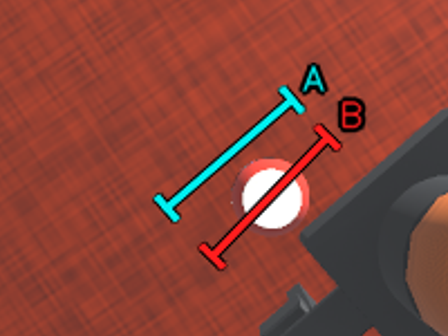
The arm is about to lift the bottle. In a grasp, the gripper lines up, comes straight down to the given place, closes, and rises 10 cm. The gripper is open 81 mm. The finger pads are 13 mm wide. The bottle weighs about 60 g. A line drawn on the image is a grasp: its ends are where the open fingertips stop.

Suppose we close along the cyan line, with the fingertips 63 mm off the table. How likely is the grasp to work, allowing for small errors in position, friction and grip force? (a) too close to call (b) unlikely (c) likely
b
